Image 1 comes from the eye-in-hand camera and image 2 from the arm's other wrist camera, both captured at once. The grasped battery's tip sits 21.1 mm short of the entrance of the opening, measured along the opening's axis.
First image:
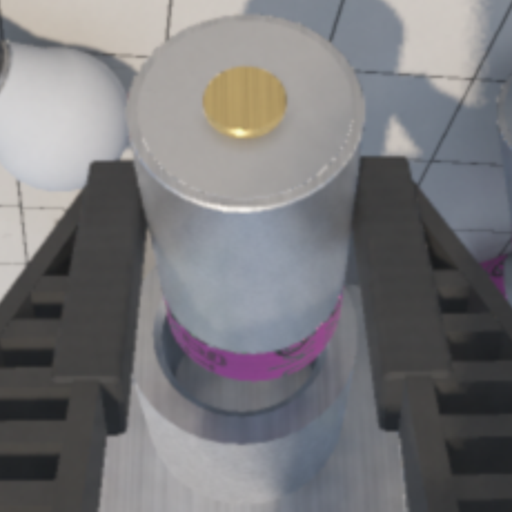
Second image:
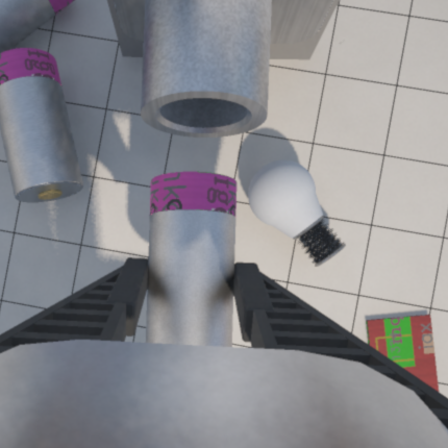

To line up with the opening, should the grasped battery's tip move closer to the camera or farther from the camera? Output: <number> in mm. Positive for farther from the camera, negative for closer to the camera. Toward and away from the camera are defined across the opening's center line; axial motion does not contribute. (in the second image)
3.9
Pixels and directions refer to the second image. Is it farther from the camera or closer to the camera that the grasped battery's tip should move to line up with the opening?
farther
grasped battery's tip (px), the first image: (253, 299)
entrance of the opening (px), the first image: (241, 331)
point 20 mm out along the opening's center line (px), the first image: (238, 278)
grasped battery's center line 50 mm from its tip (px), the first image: (245, 105)
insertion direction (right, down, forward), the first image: [0.02, 0.50, 0.86]
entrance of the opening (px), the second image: (203, 117)
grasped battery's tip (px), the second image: (193, 181)
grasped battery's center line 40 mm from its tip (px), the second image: (189, 314)
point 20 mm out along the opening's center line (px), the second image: (200, 181)
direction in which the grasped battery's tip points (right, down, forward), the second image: [0.03, -1.00, 0.02]
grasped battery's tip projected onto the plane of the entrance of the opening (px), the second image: (196, 112)
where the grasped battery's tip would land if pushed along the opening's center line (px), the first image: (254, 352)
